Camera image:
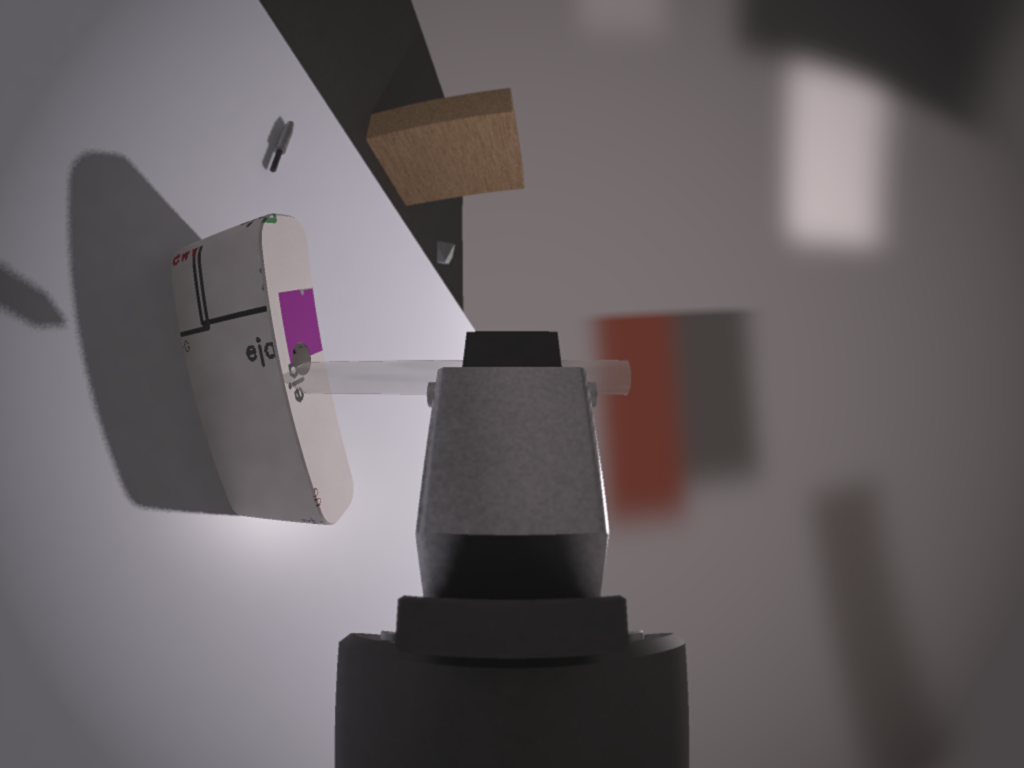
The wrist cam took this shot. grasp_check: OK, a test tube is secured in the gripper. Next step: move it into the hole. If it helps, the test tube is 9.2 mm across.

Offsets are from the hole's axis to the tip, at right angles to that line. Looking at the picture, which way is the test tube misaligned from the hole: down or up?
Down
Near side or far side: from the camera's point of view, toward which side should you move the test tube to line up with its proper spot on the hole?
Far side
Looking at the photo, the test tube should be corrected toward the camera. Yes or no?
No
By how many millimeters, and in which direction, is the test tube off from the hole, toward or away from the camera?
13.8 mm toward the camera
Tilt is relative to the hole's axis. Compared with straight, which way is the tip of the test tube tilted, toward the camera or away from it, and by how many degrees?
Toward the camera, 5°
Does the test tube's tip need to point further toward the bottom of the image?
Yes
